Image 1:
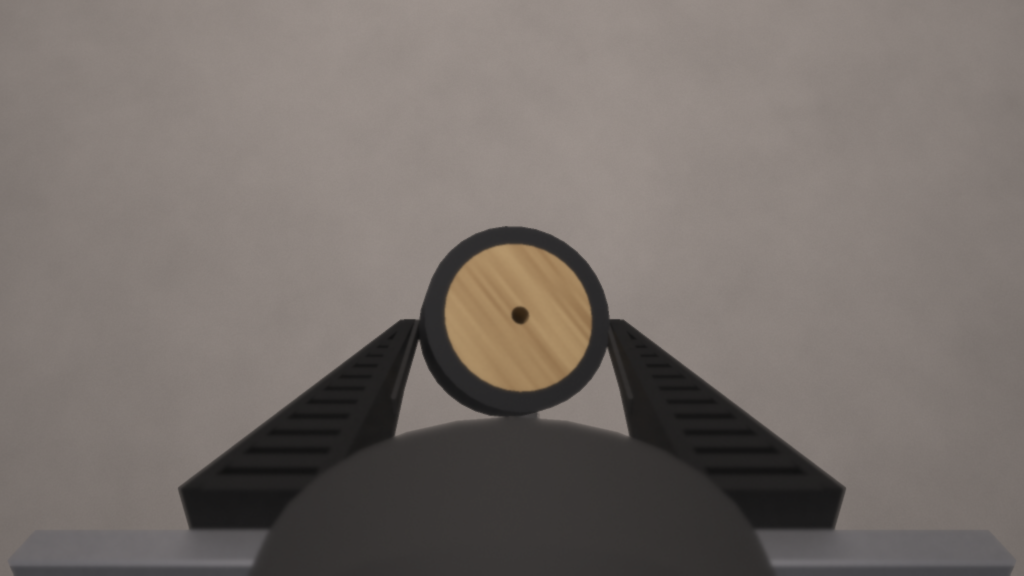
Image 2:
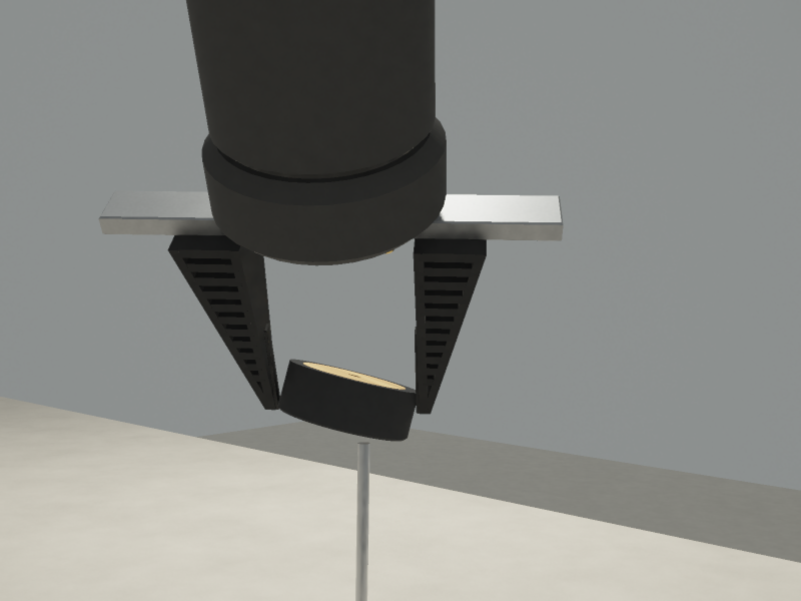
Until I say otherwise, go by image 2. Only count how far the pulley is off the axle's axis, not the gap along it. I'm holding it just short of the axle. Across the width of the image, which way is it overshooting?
To the left.
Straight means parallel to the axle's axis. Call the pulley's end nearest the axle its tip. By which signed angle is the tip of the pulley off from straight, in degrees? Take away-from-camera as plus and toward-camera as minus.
-2°
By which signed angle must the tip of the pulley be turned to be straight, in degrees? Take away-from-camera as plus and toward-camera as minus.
+2°
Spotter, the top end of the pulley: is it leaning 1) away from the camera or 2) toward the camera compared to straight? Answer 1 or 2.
1
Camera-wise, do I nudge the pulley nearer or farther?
nearer
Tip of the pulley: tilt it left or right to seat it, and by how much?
Right by 13°
